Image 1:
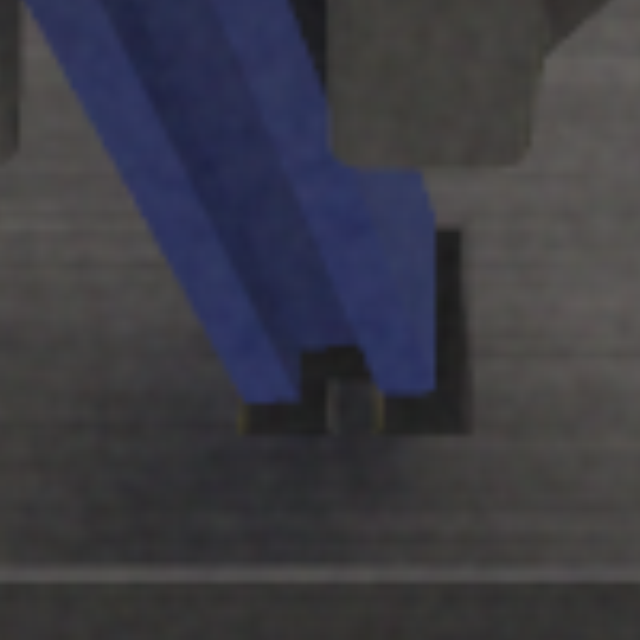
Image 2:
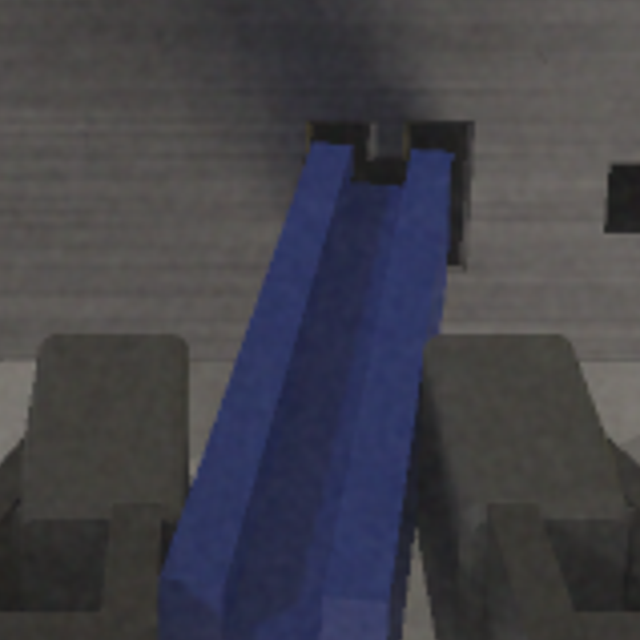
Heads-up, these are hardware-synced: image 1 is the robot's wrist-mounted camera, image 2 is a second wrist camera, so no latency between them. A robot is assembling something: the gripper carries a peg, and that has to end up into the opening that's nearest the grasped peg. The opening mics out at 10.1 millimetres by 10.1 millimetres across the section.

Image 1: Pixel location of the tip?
[340, 308]

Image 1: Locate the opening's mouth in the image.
[355, 324]

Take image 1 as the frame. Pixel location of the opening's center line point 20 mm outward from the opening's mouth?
[361, 149]

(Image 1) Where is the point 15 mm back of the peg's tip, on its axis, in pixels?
[277, 162]

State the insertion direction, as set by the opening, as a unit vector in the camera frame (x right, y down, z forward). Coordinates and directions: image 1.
[0.00, 0.27, 0.96]

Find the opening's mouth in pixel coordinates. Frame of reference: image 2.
[387, 198]

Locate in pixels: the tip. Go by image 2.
[379, 212]

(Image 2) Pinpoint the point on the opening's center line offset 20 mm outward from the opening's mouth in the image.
[422, 356]

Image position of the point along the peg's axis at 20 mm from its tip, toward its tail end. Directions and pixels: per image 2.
[346, 356]

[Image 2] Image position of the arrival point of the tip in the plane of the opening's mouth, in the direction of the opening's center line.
[376, 198]

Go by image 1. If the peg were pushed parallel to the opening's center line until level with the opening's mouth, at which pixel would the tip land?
[340, 324]

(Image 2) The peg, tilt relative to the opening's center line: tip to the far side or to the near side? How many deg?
far side, 5 degrees

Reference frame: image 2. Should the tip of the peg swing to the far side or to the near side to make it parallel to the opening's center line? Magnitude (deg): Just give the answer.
near side, 5 degrees

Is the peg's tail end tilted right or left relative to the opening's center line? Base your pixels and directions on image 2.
left

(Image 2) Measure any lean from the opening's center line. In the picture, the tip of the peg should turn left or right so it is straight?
left
